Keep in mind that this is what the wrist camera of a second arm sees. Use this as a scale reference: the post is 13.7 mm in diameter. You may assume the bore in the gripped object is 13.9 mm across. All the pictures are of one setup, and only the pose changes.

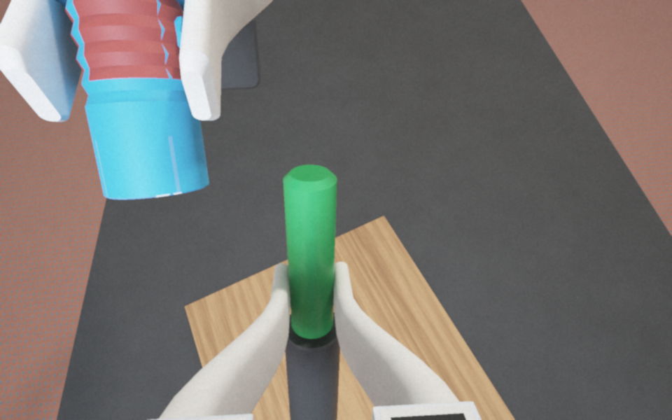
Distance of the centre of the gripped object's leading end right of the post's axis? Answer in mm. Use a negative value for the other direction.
-33
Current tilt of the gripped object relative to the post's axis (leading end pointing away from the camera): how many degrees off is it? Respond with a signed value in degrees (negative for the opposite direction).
-18

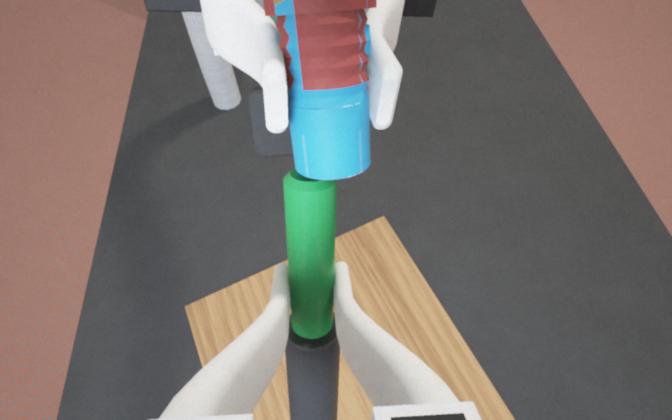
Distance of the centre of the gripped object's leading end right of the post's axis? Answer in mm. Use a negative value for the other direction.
6
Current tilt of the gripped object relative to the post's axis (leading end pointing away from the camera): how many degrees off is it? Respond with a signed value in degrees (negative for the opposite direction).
-1

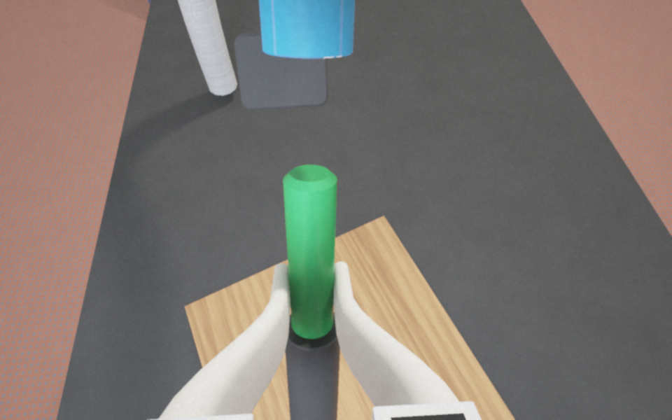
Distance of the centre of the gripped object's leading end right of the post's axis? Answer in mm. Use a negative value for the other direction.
0
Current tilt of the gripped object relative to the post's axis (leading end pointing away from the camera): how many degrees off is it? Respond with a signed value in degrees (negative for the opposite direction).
0

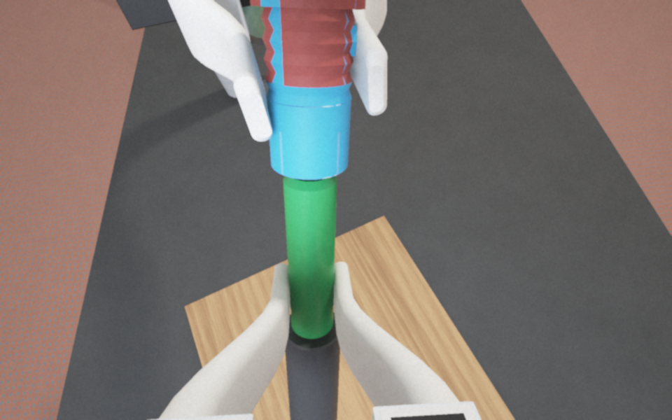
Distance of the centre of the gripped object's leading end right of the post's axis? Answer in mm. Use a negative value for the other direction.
0
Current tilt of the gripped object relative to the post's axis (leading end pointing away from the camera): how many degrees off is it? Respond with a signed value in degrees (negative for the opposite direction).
0
